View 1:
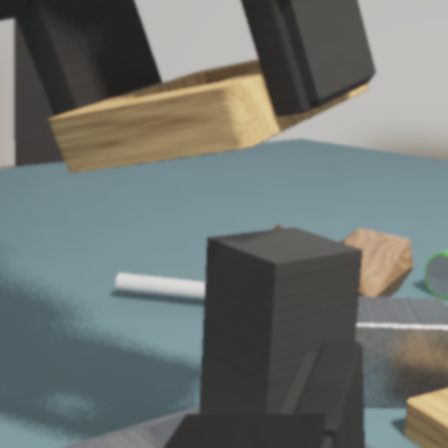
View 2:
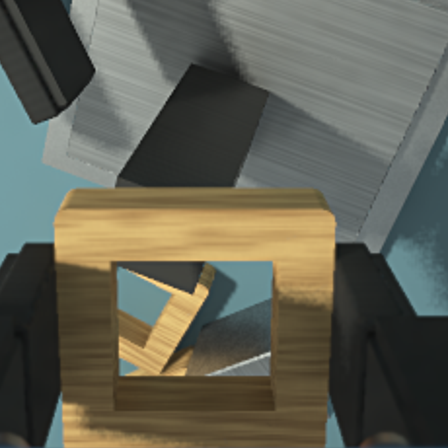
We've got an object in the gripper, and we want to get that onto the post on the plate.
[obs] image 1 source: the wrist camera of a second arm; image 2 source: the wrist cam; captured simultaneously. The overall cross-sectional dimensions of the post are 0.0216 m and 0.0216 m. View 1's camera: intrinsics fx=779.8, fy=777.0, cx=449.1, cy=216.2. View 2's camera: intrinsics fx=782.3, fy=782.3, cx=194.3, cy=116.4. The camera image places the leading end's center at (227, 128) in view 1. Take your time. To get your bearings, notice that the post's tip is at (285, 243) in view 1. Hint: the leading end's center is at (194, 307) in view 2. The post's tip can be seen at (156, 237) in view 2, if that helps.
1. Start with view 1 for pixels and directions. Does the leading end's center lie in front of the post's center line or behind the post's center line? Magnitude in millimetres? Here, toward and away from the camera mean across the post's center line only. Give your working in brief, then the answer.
View 1: leading end at (227, 128), post at (285, 243)
View 2: leading end at (194, 307), post at (156, 237)
Let g be the gap along the axis, d the offset away from view 1's camera, and s the offset to the right in view 1
s ≈ -12.3 mm
In view 1 it looks 21.9 mm out along the axis: 0.97 g + 0.24 d + 0.01 s = 21.9
In view 2 it looks 11.3 mm across the axis (right is positive): 0.87 d - 0.49 s = 11.3
Solving: g = 21.2 mm, d = 6.1 mm
Answer: behind, 6.1 mm

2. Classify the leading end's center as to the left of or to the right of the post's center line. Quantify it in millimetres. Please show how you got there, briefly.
Leading end at (227, 128), post at (285, 243)
Gap along the axis ≈ 21.2 mm
Pushed straight on, it lands at (222, 233)
Its miss has a component of 63.5 px to the left
Scale that way ≈ 5.16 px/mm
Offset = 63.5 / 5.16 = 12.3 mm
Answer: left, 12.3 mm

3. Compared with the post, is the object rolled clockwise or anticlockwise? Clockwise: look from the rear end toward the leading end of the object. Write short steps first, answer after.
Across its leading end, its midline runs from (147, 141) to (319, 114)
Matched to the post, that would run from (170, 132) to (296, 124)
So it's rolled about 17° anticlockwise
Answer: anticlockwise

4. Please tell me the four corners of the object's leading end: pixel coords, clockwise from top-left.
(64, 174), (213, 114), (373, 87), (249, 149)

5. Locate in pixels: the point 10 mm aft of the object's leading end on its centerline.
(211, 79)

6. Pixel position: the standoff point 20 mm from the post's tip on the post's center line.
(292, 143)

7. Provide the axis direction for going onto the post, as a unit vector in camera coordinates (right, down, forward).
[-0.10, 0.98, 0.19]

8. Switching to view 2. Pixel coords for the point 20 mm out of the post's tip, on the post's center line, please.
(123, 302)

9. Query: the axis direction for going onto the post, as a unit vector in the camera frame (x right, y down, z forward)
[0.25, -0.45, 0.86]

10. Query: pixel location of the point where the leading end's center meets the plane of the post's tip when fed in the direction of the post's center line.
(221, 236)

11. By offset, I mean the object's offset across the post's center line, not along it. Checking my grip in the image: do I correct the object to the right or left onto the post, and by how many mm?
Left, 11.7 mm

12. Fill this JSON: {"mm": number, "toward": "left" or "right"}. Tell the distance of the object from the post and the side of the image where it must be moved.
{"mm": 11.7, "toward": "left"}
